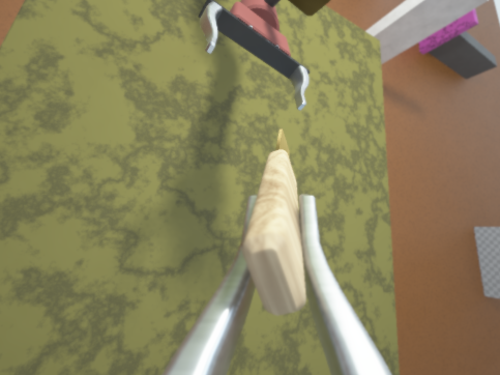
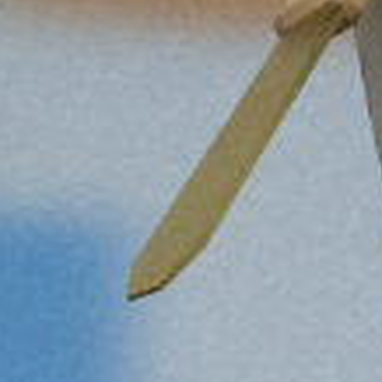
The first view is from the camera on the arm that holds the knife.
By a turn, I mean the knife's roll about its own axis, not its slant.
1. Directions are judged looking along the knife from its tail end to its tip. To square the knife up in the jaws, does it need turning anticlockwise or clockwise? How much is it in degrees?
16.9 degrees clockwise
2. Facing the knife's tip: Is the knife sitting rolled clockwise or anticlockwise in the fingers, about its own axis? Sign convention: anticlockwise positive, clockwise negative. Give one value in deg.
-16.9
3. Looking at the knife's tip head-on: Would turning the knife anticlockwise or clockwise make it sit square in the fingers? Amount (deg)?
16.9 degrees anticlockwise
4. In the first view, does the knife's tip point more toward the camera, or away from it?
Away
